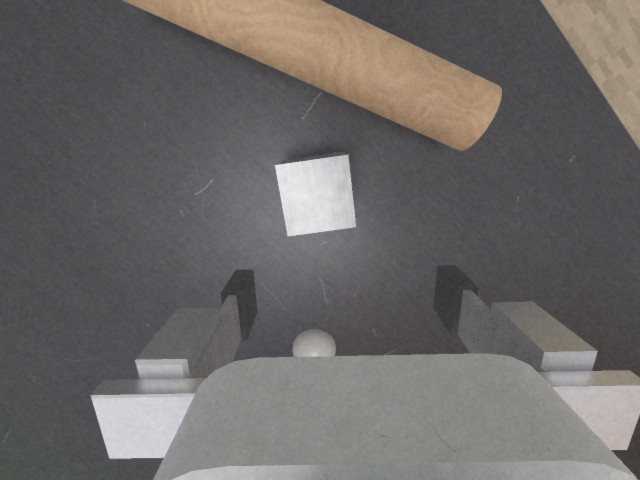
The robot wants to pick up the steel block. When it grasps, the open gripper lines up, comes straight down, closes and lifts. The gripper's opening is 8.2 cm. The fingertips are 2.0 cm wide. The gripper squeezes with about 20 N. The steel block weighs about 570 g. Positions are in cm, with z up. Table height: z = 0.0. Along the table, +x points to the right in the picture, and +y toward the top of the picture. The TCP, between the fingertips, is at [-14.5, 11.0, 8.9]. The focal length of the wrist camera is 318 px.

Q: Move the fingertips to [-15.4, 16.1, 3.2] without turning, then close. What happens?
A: It's held firmly, and lifts cleanly.

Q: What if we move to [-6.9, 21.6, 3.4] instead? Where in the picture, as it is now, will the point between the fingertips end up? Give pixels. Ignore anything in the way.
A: [488, 58]

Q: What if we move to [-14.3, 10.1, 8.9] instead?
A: [349, 308]

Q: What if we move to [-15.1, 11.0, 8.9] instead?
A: [332, 289]

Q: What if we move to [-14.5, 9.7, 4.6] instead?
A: [339, 277]

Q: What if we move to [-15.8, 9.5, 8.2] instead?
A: [318, 311]

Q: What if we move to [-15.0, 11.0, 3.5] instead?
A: [330, 250]

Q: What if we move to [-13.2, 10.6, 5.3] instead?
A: [362, 268]
